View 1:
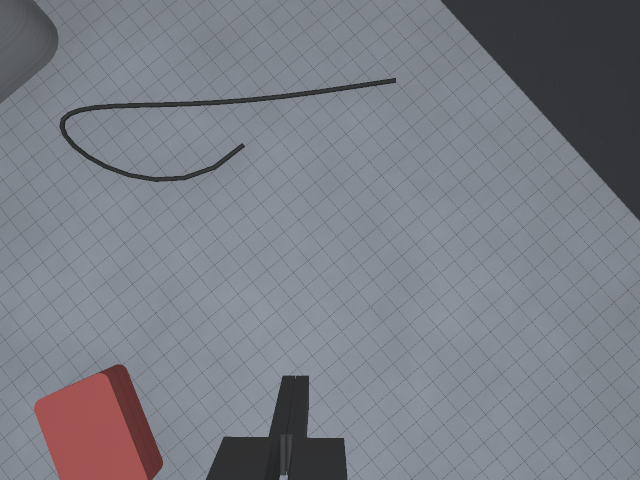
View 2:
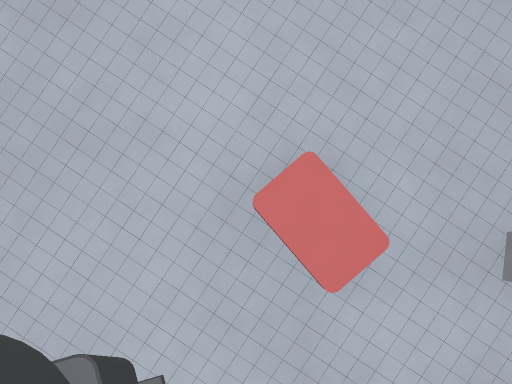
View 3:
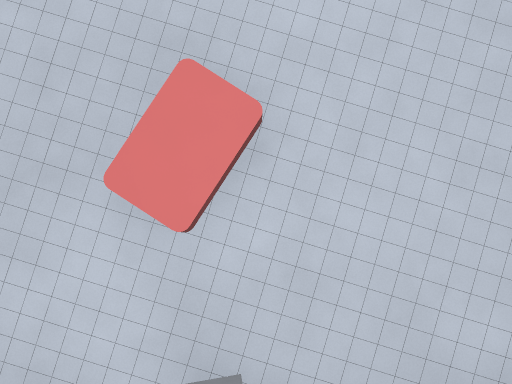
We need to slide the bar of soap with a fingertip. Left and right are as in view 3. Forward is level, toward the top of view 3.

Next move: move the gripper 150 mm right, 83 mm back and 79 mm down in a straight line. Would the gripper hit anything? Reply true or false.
false
